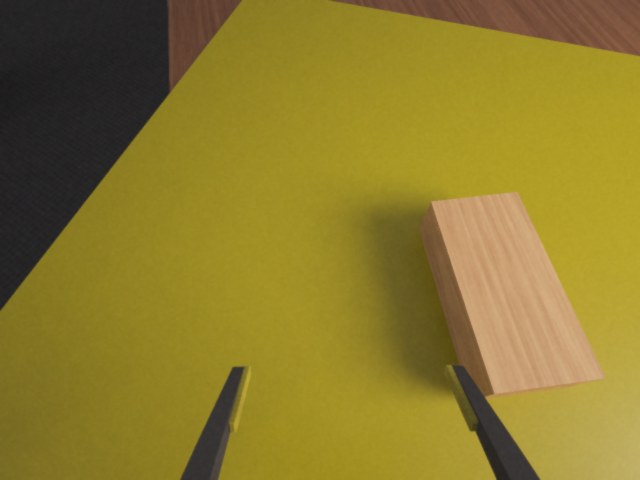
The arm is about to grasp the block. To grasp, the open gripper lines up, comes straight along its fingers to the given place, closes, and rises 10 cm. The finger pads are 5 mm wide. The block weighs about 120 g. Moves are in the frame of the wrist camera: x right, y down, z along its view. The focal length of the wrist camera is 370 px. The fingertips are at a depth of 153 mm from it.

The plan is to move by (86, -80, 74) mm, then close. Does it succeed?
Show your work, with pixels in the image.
Open fingertips: (413, 197) and (544, 197)
Their height above the table: 36 mm
Way in: clear.
Between the pads: nothing. They close 1 mm to the side of it.
Answer: No
